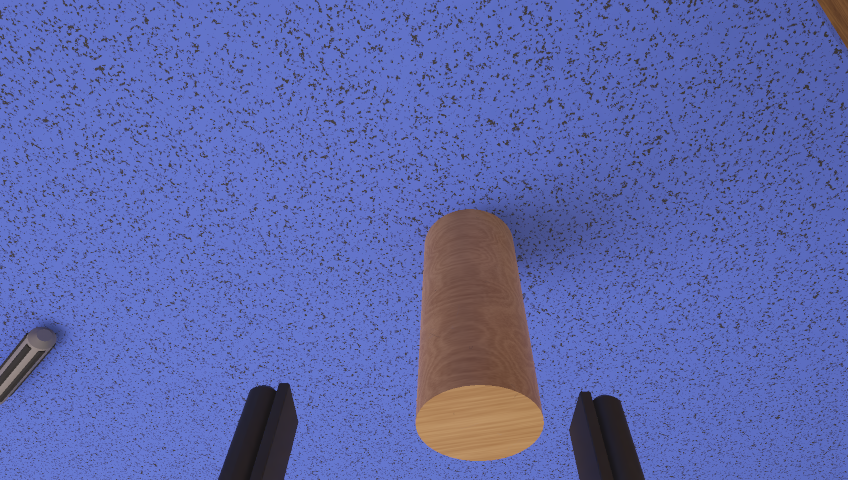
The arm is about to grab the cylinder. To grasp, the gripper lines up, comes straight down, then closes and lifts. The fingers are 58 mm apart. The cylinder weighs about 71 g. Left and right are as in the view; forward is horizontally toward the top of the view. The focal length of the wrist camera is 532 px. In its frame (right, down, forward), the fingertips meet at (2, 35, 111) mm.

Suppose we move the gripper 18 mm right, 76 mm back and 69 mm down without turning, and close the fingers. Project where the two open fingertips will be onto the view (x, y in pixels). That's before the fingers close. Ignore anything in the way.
(406, 375) and (552, 379)

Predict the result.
A finger catches its edge, and pushes it aside.

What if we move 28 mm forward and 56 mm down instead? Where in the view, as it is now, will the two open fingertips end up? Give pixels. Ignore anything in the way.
(327, 154) and (550, 158)

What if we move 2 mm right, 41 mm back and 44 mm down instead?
(349, 365) and (530, 369)
